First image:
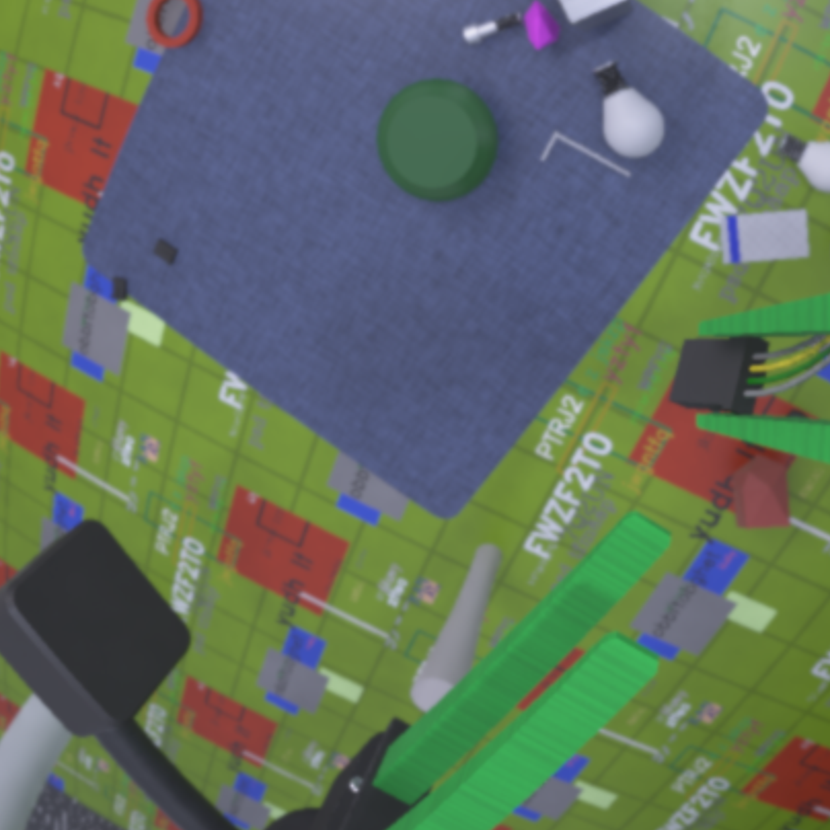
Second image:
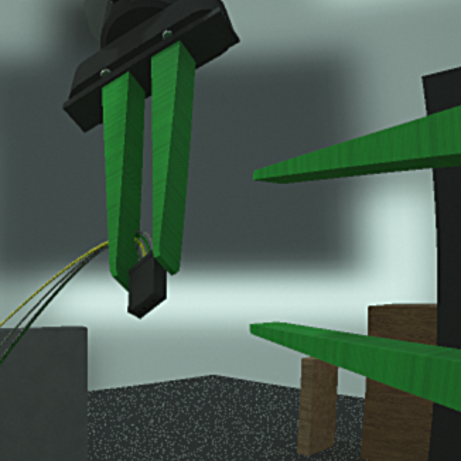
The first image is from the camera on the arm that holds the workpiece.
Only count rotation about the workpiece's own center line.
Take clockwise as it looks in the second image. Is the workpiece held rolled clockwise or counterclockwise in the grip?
Counterclockwise

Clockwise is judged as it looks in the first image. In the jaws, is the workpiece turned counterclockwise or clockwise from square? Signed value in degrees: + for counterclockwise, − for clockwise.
-17
